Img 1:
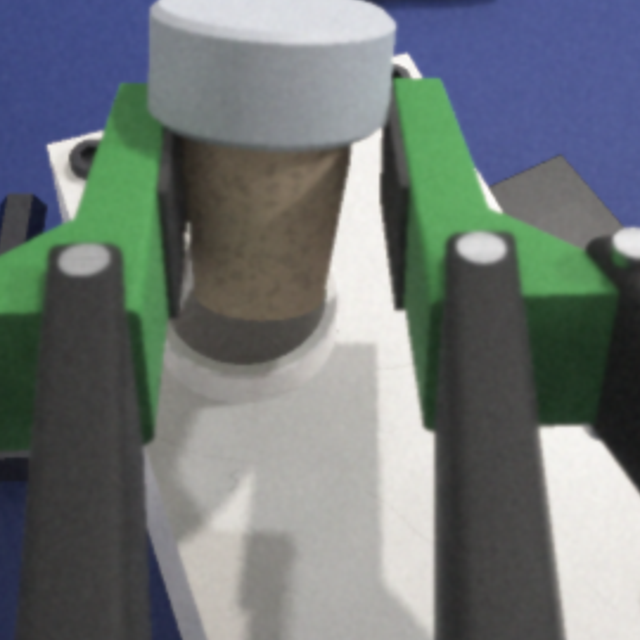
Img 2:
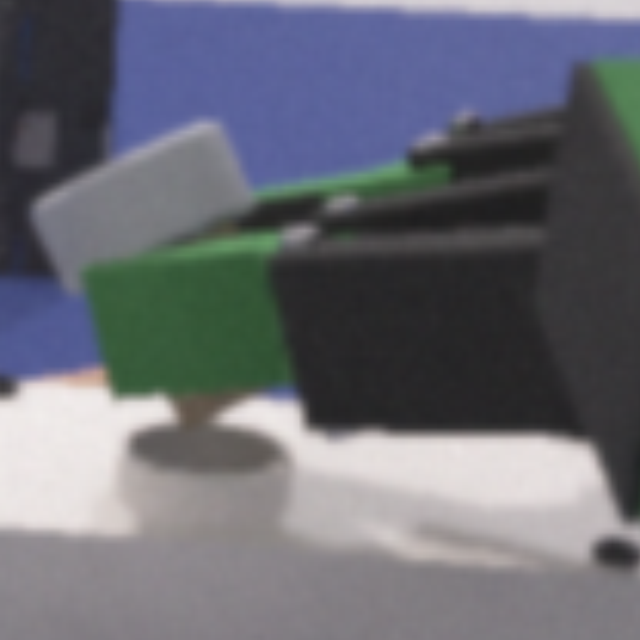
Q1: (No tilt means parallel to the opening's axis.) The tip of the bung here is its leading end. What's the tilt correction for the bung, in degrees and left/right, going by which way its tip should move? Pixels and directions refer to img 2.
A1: 29° left
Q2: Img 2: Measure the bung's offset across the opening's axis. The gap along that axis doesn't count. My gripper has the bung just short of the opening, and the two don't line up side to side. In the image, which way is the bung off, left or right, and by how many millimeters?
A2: Right, 4.2 mm
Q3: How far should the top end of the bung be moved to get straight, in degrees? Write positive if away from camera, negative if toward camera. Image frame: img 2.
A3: -16°
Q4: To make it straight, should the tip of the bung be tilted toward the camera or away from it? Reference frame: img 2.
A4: The tip should be tilted 16° away from the camera.
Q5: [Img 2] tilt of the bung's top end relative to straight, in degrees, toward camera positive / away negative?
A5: -16°
